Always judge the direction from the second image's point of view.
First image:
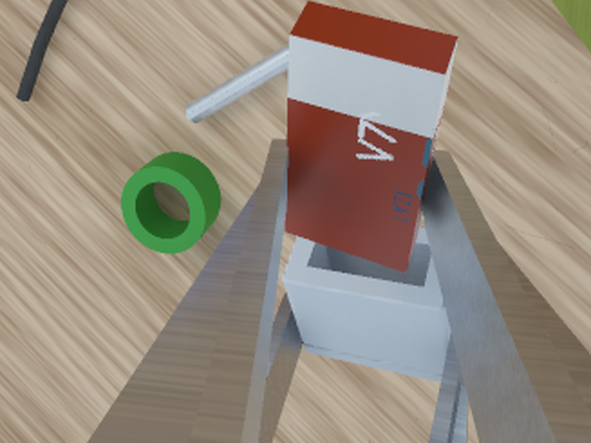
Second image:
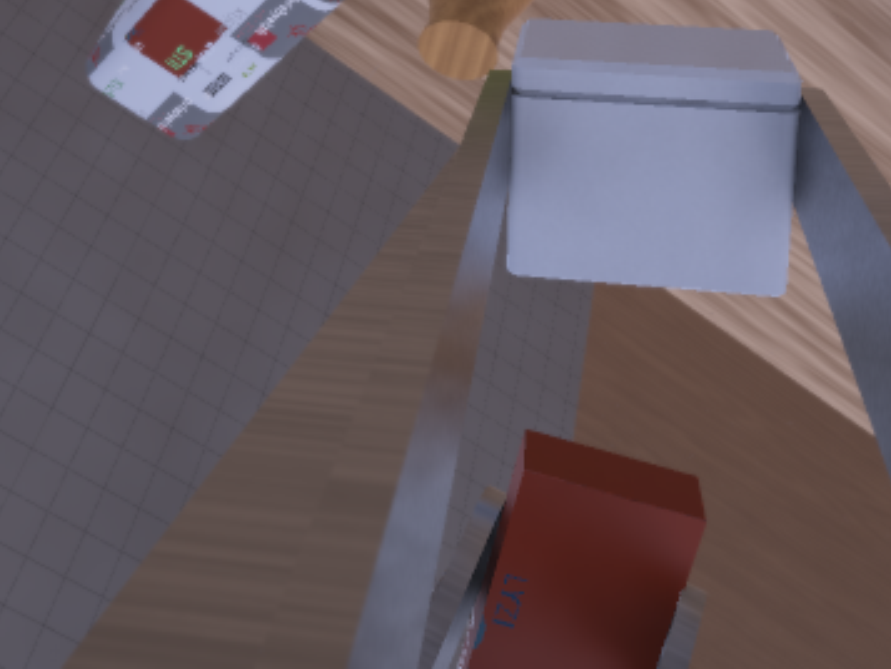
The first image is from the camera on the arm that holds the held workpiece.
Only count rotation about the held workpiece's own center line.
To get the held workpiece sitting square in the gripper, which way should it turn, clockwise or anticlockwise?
Clockwise
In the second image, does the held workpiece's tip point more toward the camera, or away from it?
Toward
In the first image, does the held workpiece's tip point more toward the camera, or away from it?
Away
